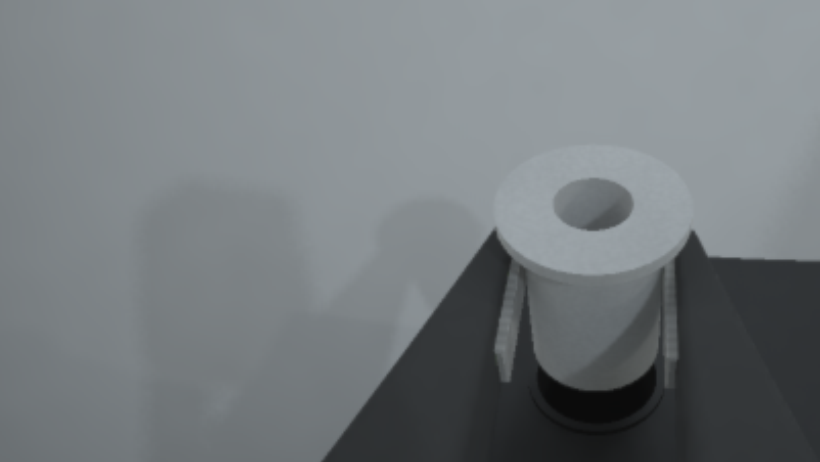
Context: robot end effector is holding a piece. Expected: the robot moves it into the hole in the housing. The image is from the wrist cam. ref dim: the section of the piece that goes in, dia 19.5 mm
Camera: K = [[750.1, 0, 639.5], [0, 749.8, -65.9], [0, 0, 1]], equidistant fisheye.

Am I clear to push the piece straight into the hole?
Yes. It's lined up and straight, so slide it straight in.
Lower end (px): (595, 341)
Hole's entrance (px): (596, 375)
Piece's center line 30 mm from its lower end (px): (593, 204)
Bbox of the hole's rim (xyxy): [537, 331, 656, 423]
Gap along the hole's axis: 10 mm
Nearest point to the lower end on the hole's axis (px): (595, 341)
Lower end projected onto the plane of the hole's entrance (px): (596, 375)
